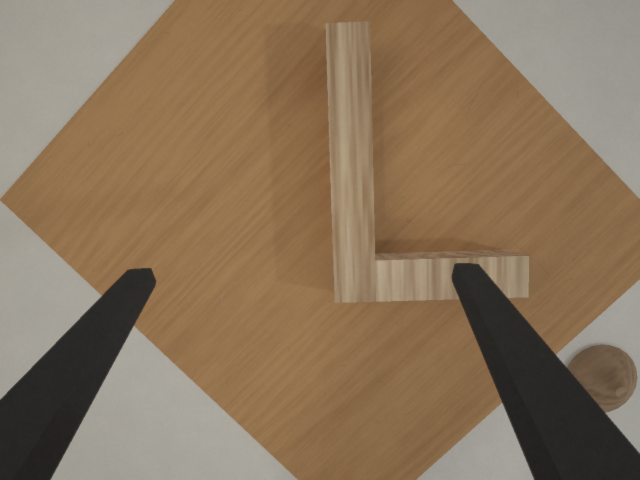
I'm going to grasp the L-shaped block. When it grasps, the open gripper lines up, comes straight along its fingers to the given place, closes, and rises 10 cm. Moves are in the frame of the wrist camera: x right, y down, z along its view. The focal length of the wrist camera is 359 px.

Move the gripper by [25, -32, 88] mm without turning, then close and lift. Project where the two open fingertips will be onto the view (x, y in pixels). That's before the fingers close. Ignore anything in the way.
[262, 208] and [440, 205]

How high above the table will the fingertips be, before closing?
10 mm

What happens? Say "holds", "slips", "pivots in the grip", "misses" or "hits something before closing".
holds
